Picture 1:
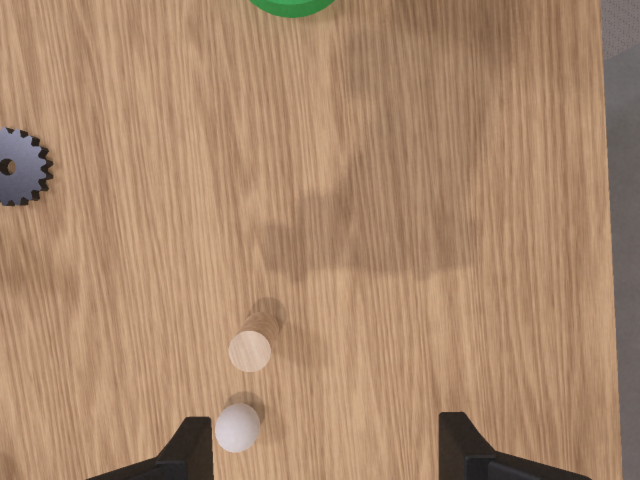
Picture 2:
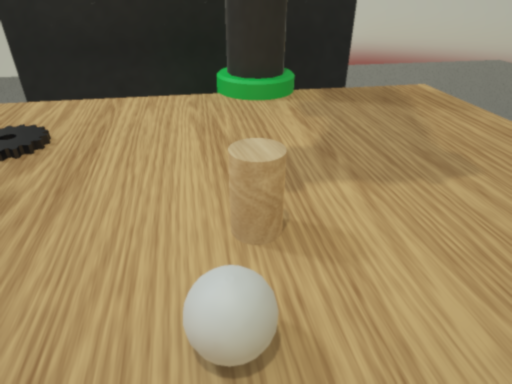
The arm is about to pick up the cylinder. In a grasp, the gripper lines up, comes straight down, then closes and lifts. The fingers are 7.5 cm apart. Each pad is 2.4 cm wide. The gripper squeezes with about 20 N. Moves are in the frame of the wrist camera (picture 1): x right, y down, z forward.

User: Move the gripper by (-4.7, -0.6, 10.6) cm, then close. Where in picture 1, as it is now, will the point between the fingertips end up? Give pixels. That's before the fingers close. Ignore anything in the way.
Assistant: (246, 343)

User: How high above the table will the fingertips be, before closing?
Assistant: 5.2 cm

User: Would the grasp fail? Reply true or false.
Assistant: true

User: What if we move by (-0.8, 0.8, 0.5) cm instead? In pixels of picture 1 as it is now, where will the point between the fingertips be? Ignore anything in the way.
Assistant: (302, 467)

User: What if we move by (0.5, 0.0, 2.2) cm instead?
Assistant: (336, 419)

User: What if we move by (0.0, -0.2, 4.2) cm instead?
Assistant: (324, 395)

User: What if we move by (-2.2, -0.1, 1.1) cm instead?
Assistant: (263, 431)
